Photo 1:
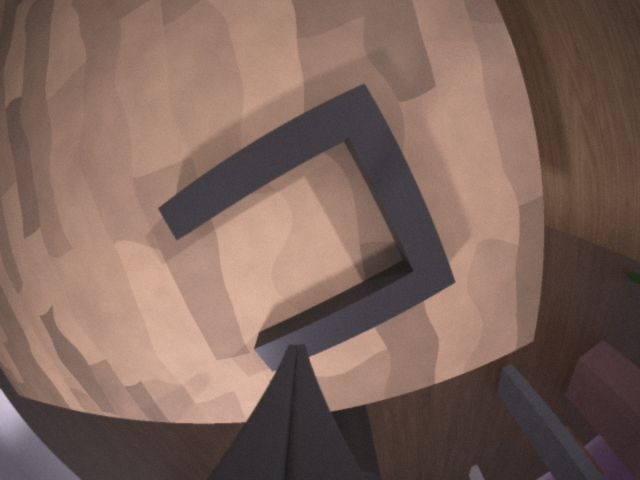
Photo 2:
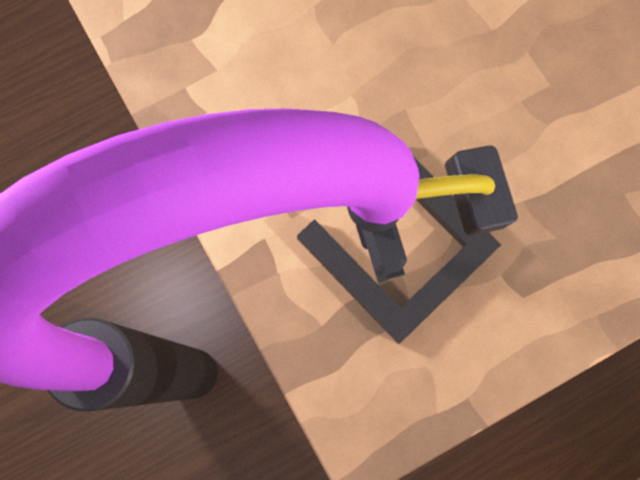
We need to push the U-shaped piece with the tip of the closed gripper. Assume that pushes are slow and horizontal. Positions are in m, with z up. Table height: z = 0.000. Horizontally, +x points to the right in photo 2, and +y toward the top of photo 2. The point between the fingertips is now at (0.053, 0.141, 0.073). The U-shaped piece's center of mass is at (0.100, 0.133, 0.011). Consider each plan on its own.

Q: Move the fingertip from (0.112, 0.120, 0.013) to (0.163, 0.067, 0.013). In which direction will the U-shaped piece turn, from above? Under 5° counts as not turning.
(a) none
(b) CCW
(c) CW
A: a

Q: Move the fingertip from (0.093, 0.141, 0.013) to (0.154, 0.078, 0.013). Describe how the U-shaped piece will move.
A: It slides along with almost no turn.

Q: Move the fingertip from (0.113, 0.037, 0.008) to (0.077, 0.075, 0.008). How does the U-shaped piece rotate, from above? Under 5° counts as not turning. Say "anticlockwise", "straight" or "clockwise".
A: clockwise

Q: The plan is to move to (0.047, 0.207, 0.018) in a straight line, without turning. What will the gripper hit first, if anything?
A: Nothing

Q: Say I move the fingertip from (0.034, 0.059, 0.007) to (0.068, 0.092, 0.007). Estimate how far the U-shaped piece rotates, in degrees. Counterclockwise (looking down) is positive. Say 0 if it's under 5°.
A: 0

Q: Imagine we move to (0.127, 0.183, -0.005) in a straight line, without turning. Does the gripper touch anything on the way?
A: Yes.

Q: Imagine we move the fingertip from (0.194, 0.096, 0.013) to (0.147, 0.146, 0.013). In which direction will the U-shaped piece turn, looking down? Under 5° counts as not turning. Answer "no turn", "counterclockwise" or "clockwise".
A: counterclockwise

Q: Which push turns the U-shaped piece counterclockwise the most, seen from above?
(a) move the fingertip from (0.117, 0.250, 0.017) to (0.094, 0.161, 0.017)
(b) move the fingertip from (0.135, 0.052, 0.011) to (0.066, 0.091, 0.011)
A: (a)

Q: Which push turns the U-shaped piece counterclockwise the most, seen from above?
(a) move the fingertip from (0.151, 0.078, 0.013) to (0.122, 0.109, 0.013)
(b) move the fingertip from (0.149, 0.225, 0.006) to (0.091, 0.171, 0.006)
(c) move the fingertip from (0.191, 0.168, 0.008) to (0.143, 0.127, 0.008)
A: (b)

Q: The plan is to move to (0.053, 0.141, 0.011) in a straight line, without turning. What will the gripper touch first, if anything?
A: Nothing

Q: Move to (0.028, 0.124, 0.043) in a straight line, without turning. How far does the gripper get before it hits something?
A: All the way
